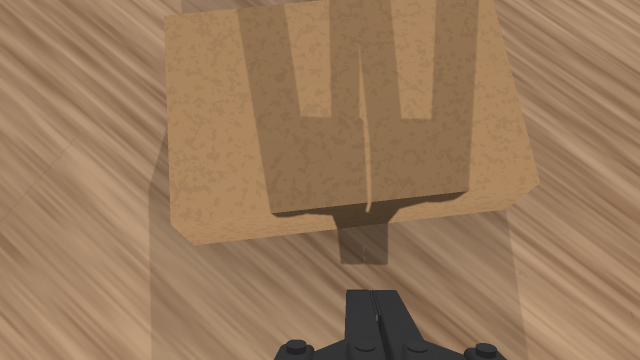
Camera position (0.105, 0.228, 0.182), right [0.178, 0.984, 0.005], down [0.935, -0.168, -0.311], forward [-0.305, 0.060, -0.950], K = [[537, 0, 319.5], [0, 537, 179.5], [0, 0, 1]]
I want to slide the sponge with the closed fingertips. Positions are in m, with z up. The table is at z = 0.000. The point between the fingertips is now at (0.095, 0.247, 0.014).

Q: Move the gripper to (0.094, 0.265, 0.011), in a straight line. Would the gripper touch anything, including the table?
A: No

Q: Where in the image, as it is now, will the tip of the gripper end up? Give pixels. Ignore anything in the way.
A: (426, 297)

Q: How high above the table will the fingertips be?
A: 0.011 m

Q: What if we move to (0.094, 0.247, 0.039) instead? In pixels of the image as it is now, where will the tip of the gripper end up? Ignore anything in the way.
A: (379, 296)
